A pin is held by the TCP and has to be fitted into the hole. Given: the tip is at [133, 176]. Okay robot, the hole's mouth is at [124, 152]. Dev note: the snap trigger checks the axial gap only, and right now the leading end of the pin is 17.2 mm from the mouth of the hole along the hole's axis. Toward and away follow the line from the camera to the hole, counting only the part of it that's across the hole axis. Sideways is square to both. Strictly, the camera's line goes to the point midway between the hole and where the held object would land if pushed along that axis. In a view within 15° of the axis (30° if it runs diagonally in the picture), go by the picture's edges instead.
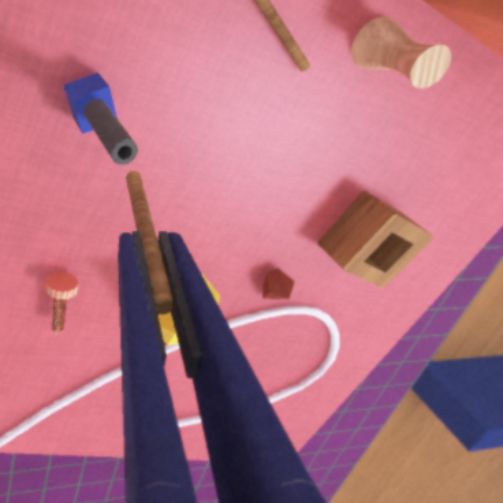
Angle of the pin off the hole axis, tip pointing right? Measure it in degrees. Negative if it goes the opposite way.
+10.1
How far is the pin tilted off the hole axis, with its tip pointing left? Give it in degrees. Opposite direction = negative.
-10.1
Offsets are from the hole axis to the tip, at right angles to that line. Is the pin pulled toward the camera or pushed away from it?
pulled
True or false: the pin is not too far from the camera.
True
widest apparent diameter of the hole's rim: 15 px
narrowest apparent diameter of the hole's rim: 12 px
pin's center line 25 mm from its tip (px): [145, 230]
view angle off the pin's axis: 30.1 degrees
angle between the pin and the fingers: 0.0 degrees
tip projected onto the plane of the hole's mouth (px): [114, 148]
